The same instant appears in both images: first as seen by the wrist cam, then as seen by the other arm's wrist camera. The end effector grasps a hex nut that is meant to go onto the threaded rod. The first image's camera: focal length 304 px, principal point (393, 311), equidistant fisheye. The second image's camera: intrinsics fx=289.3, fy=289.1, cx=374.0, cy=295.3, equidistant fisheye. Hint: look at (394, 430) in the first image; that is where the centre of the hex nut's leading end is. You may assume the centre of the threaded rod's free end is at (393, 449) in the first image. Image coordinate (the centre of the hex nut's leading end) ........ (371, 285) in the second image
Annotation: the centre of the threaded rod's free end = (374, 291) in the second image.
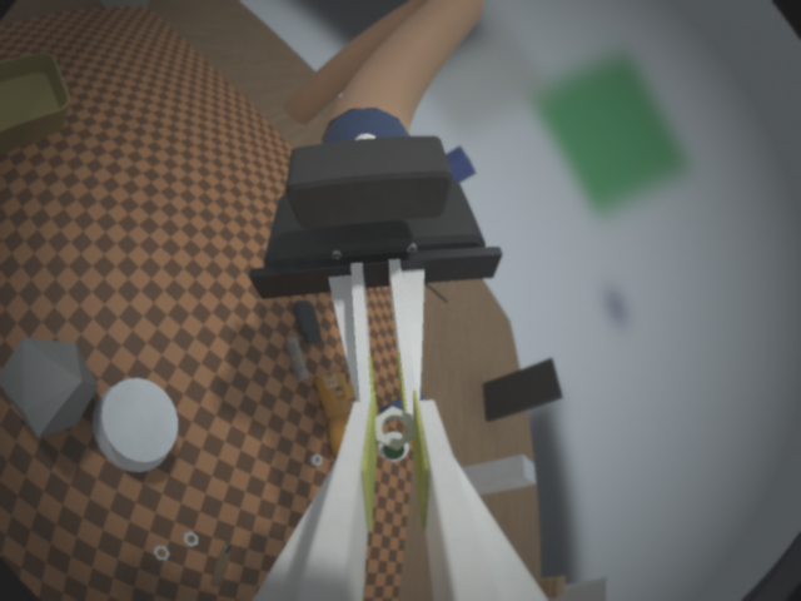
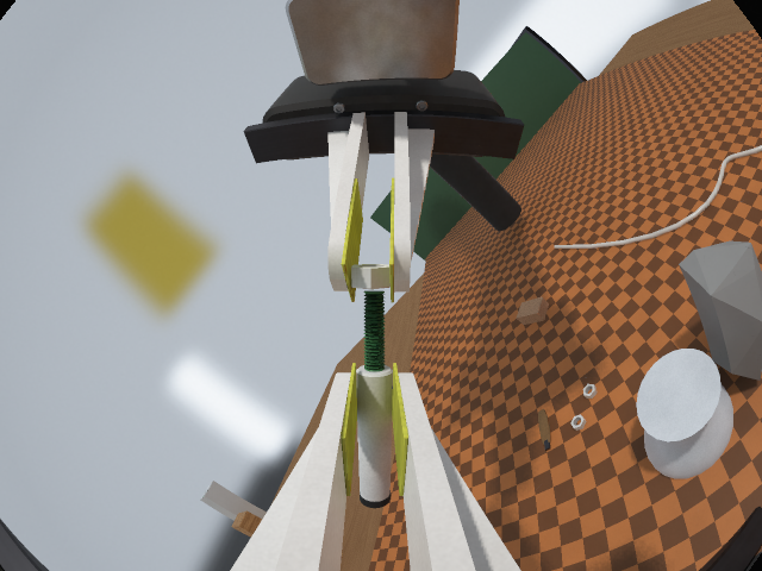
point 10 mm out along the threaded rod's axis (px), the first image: (394, 450)
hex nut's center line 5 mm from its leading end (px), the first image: (394, 427)
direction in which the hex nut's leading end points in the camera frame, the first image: [0.01, 0.52, 0.85]
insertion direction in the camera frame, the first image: [-0.01, 0.40, 0.92]
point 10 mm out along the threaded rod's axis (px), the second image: (374, 254)
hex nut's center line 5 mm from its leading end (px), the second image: (371, 266)
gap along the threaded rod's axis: 1.7 mm
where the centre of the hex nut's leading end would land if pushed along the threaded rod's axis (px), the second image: (371, 292)
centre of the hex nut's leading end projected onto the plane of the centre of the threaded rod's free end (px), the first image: (394, 430)
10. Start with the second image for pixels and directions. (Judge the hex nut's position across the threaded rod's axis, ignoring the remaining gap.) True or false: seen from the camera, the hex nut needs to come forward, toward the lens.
False
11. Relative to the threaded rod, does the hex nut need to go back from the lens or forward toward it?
Back from the lens, 5.2 mm.
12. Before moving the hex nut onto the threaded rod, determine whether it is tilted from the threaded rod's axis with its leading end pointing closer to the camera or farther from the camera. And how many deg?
7.7° farther
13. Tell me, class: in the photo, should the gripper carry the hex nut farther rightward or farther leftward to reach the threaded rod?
It should carry it farther rightward.
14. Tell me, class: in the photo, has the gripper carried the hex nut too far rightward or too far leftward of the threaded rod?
It has carried it too far leftward.
